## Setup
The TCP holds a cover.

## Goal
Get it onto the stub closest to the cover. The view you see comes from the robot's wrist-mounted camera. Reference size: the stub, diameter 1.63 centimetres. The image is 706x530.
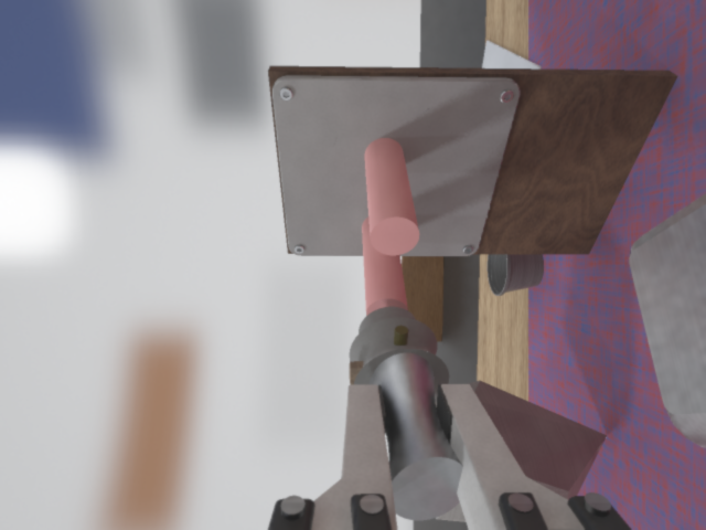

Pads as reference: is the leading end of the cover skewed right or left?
left

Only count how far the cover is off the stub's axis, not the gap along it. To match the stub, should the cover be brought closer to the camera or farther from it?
Farther

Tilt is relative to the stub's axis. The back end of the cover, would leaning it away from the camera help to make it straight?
Yes

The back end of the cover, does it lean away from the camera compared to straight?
No

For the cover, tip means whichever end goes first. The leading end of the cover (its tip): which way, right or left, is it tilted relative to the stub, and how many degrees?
Left, 6°

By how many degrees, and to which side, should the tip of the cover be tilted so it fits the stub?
6° to the right
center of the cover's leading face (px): (387,329)
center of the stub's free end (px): (387,313)
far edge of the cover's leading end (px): (390,351)
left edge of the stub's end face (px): (366,314)
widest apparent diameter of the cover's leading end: 59 px
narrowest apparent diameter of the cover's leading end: 45 px
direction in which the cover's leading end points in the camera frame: [-0.10, -0.53, 0.84]
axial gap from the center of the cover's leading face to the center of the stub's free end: 10 mm
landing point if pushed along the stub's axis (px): (386,310)
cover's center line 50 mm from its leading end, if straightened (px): (400,466)
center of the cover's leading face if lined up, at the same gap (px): (388,332)
